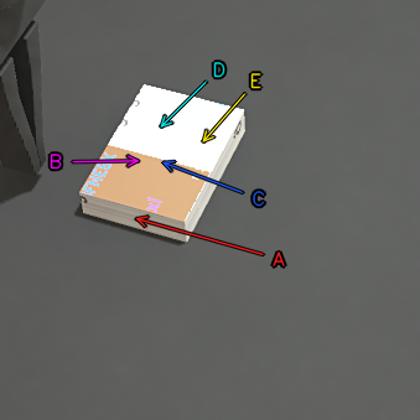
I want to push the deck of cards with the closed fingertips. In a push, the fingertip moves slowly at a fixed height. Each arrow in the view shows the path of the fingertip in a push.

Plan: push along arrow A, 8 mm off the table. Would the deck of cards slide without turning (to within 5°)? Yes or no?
No

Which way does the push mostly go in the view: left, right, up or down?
left

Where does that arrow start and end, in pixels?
From (263, 254) to (136, 218)
